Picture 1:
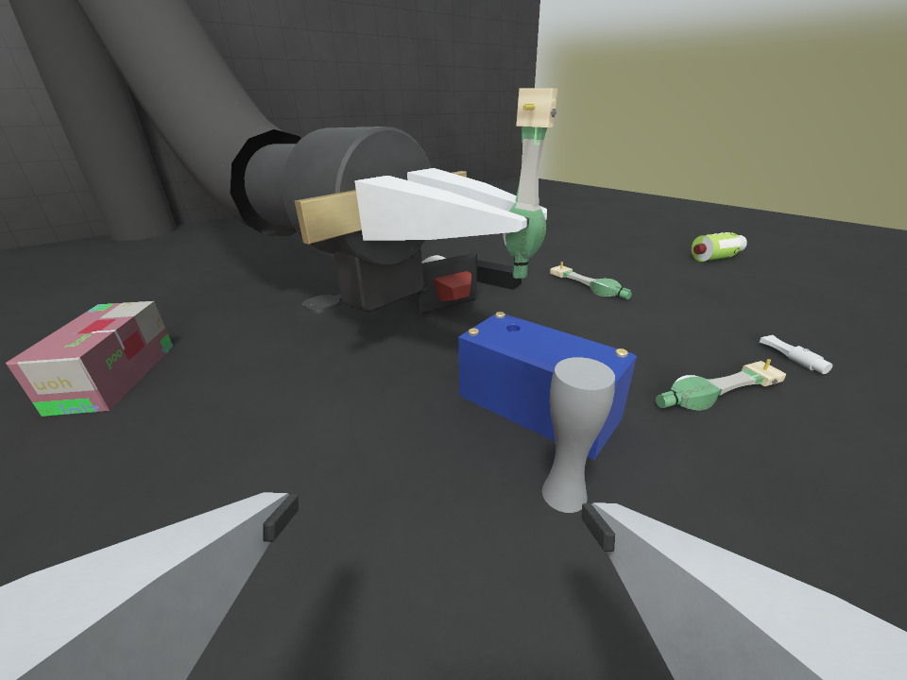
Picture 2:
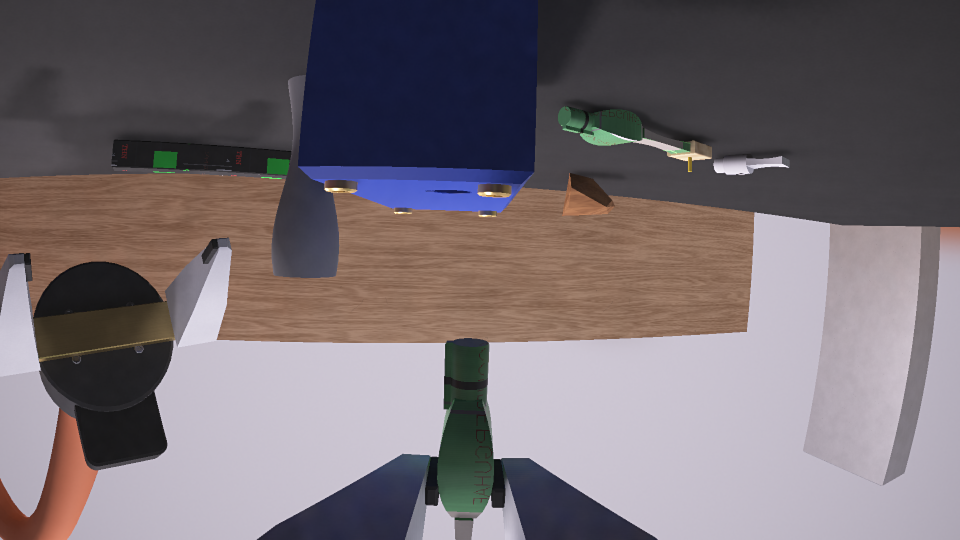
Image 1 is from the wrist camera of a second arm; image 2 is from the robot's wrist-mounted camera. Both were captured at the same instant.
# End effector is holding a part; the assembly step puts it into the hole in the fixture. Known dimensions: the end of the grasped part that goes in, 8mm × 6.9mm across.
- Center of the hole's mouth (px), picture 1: [513, 327]
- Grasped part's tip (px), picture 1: [519, 275]
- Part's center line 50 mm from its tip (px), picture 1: [530, 166]
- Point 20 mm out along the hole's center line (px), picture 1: [515, 291]
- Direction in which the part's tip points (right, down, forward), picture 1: [-0.01, 0.86, 0.51]
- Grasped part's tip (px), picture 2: [470, 342]
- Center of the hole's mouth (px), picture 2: [452, 192]
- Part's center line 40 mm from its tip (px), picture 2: [463, 526]
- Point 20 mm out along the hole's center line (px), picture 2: [448, 302]
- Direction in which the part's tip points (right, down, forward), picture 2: [0.04, -0.99, -0.10]
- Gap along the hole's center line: 27.0 mm
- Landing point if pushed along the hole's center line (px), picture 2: [476, 192]
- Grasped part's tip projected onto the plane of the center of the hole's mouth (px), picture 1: [516, 324]

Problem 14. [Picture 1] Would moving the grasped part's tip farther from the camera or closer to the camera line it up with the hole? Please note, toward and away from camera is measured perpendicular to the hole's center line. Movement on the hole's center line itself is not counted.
Closer

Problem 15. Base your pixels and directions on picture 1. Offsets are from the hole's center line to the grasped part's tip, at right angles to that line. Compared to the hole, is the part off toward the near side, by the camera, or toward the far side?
Toward the far side, 4.1 mm.

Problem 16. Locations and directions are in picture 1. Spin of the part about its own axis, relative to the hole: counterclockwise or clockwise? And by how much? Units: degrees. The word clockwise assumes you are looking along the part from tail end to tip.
Clockwise, 0.3°

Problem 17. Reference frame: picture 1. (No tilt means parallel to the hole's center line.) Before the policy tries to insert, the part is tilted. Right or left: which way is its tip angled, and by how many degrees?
Left, 2.0 degrees

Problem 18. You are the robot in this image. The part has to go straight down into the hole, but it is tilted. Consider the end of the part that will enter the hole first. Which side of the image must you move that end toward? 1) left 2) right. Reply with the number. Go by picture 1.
2

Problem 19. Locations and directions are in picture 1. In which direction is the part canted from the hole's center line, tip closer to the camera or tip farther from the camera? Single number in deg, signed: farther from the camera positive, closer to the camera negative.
1.1

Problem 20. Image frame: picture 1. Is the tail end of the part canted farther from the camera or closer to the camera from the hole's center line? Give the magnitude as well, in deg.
Closer, 1.1°

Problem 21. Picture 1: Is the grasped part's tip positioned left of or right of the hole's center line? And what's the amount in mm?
Right, 1.7 mm

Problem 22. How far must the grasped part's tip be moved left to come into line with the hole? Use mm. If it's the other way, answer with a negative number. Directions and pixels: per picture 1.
1.7

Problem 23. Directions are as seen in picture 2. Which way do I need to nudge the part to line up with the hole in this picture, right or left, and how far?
Left, 4.3 mm
